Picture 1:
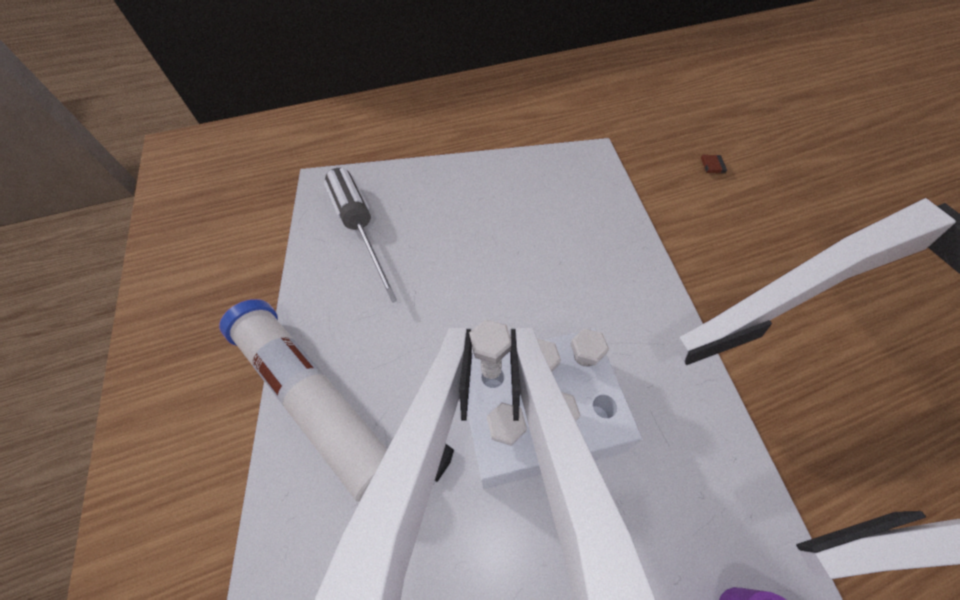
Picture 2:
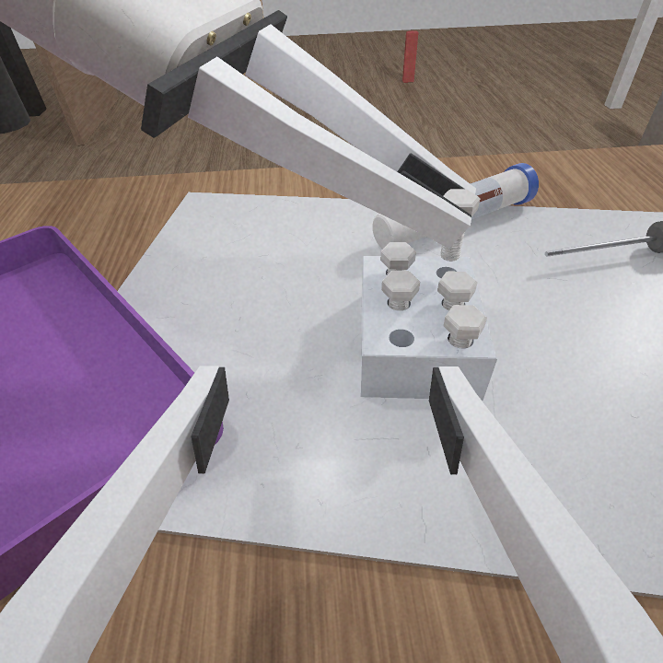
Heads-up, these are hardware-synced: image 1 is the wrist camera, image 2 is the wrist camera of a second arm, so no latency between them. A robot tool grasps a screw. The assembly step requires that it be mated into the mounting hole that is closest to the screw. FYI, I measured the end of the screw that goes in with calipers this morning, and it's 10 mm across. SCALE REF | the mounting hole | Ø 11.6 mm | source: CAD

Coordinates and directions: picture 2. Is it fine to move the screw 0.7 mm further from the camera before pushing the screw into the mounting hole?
No. That move goes the wrong way. Move the screw 0.7 mm nearer to the camera. Then slide it straight in.
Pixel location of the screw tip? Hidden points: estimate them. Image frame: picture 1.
(491, 369)
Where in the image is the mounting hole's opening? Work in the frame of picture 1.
(492, 376)
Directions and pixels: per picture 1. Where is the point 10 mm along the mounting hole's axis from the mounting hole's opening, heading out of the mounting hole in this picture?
(492, 368)
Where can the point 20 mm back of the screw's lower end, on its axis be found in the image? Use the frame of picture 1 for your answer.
(491, 351)
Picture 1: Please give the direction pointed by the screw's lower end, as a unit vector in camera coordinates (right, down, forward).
[0.00, 0.54, 0.84]
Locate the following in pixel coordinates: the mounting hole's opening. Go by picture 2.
(447, 273)
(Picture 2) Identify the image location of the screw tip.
(449, 256)
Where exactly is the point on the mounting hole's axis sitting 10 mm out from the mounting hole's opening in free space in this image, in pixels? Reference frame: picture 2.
(450, 257)
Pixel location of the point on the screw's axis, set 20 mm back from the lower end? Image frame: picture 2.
(456, 221)
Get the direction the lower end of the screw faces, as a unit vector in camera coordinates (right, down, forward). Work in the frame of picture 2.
[0.03, 0.71, 0.71]
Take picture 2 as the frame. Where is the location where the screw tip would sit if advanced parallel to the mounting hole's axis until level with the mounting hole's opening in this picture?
(446, 272)
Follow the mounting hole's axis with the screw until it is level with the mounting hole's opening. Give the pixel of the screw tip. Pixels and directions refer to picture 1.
(491, 377)
